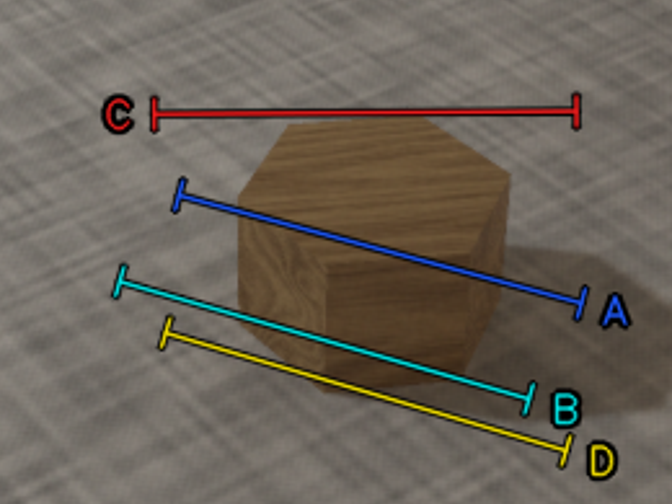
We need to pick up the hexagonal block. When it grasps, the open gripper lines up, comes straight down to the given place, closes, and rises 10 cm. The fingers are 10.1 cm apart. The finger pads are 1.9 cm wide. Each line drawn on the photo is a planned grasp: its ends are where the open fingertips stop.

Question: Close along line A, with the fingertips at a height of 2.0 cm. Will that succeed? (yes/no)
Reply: yes
